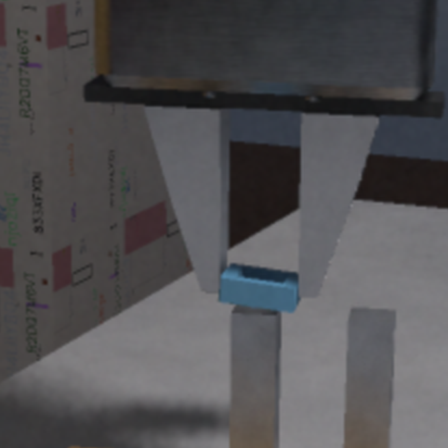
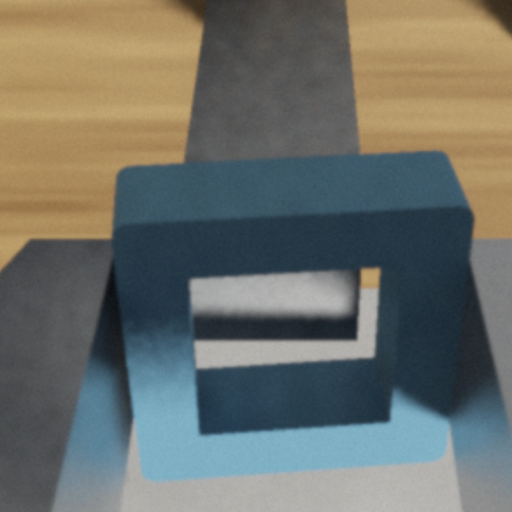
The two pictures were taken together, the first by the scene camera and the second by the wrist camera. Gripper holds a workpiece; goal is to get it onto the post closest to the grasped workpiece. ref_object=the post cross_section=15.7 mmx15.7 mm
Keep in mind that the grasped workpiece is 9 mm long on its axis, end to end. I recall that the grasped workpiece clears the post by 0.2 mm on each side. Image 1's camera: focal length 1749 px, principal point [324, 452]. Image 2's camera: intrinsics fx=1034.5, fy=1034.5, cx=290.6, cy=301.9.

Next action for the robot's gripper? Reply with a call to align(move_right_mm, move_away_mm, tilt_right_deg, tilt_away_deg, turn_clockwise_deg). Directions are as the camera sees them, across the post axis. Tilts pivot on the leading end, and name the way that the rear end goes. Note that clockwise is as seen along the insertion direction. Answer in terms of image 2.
align(-1.1, 0.6, -5, 3, 0)
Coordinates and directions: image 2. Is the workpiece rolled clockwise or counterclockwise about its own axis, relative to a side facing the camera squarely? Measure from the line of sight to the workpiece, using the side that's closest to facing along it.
clockwise
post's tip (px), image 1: [256, 308]
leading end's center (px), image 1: [260, 299]
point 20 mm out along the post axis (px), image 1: [257, 251]
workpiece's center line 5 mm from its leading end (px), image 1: [262, 285]
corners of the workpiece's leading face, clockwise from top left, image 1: [228, 286], [301, 297], [293, 313], [217, 302]
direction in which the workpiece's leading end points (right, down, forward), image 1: [-0.13, 0.94, 0.30]
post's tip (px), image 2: [272, 275]
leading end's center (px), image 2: [285, 291]
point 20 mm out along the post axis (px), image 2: [268, 445]
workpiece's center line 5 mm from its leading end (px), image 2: [291, 327]
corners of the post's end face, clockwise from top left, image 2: [177, 202], [365, 202], [357, 341], [189, 341]
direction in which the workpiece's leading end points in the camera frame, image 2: [-0.10, -0.60, 0.79]
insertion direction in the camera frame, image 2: [0.00, -0.65, 0.76]
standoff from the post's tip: 2.9 mm
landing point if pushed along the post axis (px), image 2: [285, 270]
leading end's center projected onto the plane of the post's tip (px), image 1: [260, 307]
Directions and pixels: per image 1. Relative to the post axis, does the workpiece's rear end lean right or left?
right
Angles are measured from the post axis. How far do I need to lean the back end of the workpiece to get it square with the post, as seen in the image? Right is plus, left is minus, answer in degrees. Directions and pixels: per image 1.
-6°
